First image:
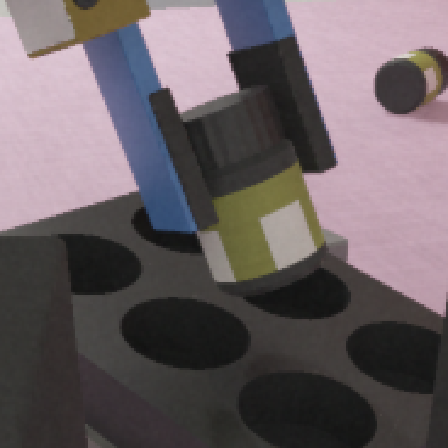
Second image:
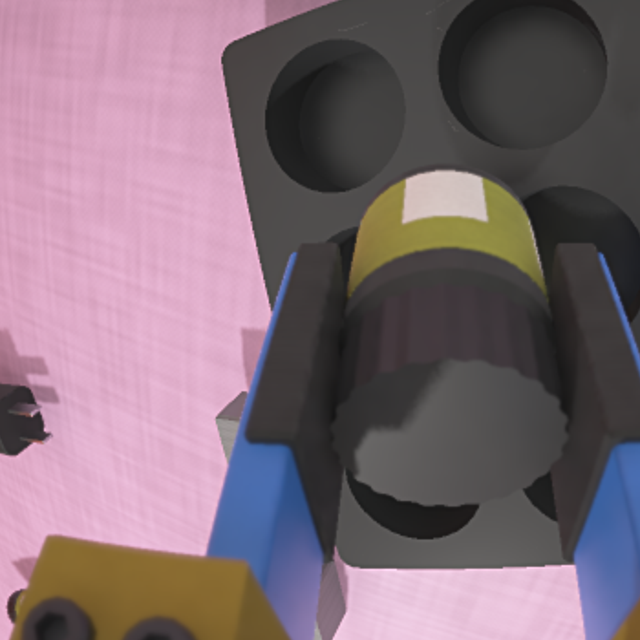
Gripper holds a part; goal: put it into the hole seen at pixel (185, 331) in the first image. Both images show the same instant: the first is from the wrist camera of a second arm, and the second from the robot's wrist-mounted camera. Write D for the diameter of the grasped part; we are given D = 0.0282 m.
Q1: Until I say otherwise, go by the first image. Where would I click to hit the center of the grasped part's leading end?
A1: (275,275)
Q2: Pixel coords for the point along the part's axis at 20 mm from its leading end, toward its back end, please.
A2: (247,198)
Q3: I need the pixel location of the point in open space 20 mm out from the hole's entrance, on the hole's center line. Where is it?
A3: (196,260)
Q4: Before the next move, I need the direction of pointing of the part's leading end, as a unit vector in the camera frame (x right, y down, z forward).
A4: [0.34, 0.89, 0.30]
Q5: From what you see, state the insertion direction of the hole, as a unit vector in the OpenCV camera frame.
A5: [-0.14, 0.83, 0.54]
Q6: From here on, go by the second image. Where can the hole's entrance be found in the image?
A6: (563,272)
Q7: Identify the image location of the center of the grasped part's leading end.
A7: (445,234)
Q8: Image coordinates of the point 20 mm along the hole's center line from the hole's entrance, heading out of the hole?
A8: (552,290)
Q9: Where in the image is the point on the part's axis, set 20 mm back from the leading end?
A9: (446,312)
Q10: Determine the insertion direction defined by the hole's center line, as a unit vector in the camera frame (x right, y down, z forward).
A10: [0.29, -0.19, 0.94]
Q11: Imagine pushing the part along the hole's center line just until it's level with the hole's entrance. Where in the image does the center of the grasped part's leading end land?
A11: (468,227)
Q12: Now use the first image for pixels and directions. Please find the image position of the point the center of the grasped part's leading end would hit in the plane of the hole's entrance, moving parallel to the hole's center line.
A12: (264,333)
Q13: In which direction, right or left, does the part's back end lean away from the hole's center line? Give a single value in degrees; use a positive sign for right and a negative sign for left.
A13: -29
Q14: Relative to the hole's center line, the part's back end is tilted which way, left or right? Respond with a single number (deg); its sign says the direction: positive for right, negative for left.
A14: -29
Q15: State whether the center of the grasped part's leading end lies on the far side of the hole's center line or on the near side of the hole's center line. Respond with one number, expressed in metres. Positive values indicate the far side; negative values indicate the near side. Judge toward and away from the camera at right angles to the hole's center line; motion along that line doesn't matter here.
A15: 0.0054
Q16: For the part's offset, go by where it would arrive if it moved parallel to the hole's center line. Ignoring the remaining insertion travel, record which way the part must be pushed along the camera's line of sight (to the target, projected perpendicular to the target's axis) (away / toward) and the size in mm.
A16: Toward, 5.4 mm
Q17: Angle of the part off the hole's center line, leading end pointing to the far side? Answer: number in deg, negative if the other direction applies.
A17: -13
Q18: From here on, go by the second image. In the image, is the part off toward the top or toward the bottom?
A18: Top
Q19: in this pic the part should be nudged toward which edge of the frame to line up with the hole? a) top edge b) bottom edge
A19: b
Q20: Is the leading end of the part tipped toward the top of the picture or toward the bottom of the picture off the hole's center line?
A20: Up
